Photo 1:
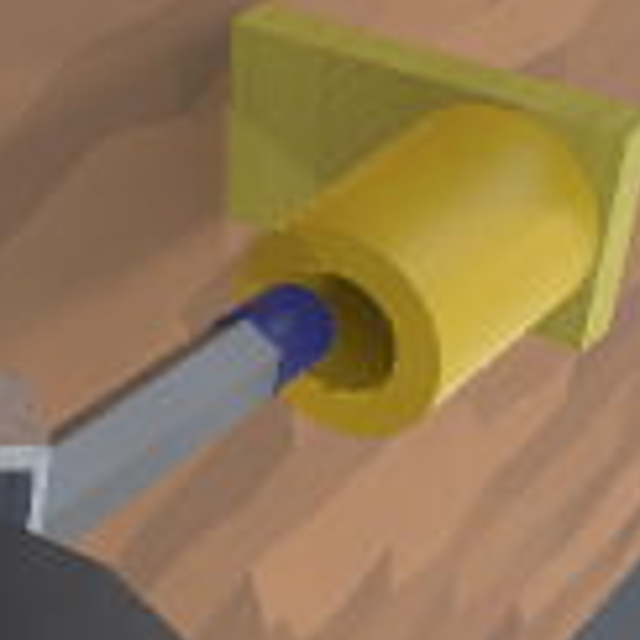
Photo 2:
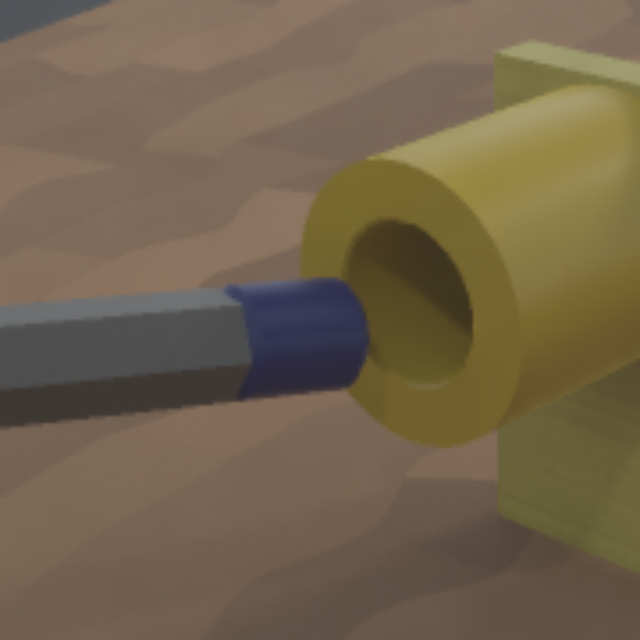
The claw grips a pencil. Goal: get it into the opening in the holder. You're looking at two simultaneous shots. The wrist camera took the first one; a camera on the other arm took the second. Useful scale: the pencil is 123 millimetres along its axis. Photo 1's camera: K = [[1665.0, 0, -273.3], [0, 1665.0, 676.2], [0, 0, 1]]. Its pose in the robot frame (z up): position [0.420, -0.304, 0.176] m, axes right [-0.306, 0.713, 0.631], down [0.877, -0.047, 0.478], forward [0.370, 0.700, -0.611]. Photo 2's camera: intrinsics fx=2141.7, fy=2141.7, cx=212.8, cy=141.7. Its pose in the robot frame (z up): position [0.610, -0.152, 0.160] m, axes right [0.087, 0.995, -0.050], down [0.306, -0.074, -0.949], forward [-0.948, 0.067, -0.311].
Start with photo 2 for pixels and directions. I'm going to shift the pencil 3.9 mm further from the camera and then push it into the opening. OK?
No. That move goes the wrong way. Swing the pencil's tail end 15 deg toward the bottom of the picture and 8 deg nearer to the camera, pivoting on its leading end. Move the pencil 3.9 mm nearer to the camera. Then slide it straight in.
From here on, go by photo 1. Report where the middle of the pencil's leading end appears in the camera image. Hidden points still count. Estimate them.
(293, 324)
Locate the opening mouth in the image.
(333, 334)
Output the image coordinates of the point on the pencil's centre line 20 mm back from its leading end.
(202, 387)
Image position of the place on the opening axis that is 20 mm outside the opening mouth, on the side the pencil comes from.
(217, 426)
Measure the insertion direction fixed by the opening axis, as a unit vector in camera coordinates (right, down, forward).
[0.75, -0.57, 0.33]
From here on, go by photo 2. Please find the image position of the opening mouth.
(405, 304)
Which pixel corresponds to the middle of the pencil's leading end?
(344, 332)
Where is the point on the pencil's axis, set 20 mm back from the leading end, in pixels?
(145, 352)
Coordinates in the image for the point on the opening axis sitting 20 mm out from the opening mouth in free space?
(243, 374)
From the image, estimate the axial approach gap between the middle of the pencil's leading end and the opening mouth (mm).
4.6 mm
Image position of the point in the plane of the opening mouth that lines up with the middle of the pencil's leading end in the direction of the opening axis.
(380, 317)
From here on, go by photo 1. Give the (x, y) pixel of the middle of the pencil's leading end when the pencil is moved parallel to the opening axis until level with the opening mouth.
(319, 304)
